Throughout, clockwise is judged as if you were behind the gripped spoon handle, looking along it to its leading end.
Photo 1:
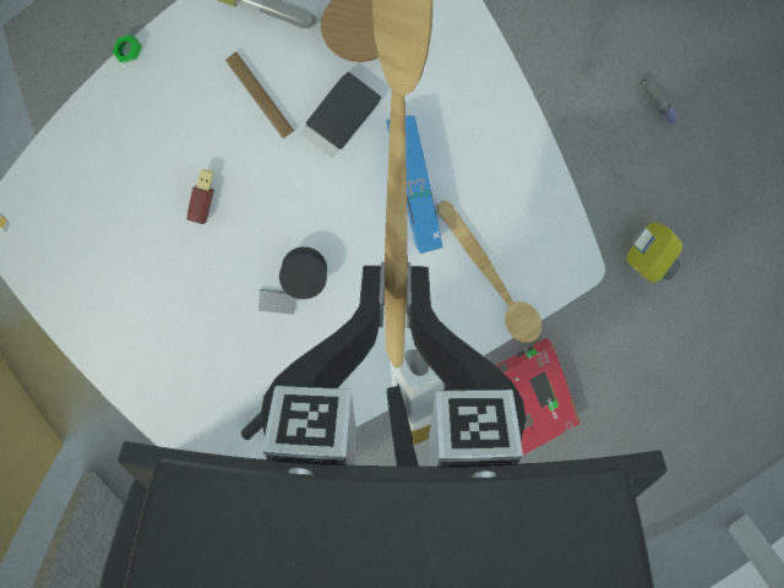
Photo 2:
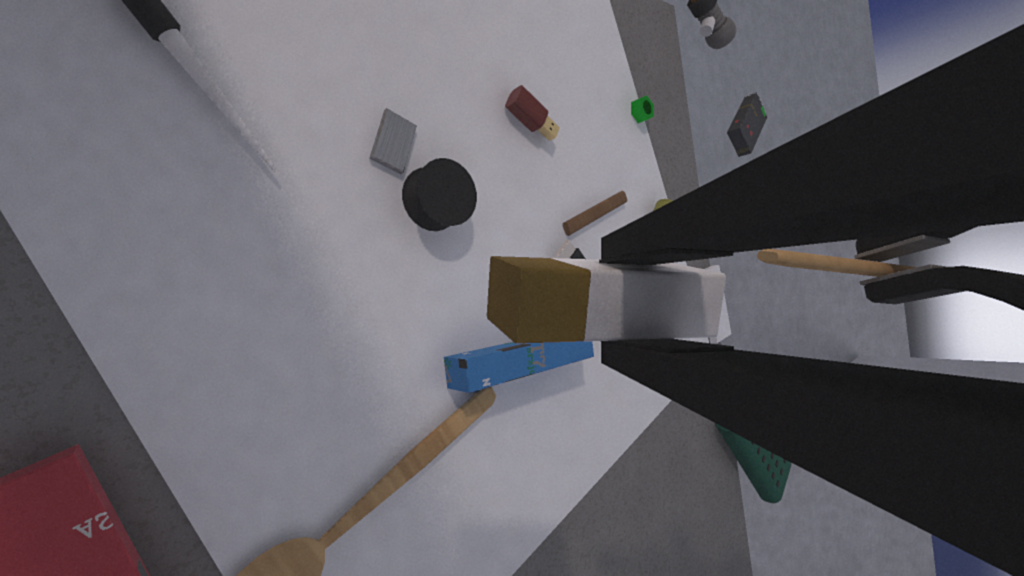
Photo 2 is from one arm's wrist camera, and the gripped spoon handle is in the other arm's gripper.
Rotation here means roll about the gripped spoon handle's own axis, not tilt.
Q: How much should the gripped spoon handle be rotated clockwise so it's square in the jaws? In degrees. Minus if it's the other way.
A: 24
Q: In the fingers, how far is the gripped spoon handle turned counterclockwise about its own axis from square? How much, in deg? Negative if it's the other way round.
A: 24
